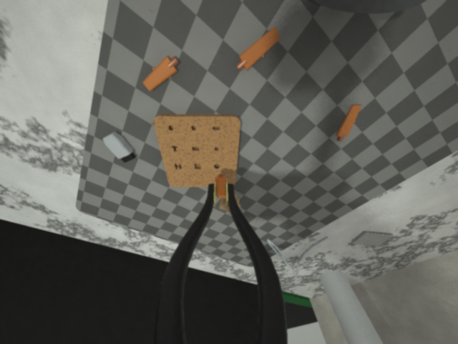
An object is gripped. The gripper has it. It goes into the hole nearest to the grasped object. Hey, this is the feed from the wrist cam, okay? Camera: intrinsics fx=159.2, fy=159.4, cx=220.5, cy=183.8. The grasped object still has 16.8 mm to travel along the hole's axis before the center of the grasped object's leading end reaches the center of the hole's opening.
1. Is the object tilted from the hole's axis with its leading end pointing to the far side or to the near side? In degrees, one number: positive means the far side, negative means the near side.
+2
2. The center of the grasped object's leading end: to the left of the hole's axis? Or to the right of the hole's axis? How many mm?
4 mm right
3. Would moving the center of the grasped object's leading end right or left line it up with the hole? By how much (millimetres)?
4 mm left
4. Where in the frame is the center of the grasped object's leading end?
[220, 175]
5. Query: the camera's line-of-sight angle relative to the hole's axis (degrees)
32
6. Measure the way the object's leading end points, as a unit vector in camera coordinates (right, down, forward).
[-0.03, -0.60, 0.80]
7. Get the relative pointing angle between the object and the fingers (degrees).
3
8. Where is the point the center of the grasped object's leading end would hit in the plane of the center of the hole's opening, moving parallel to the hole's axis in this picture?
[220, 167]
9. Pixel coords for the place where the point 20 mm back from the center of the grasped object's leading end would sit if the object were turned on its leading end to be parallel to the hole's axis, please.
[220, 187]
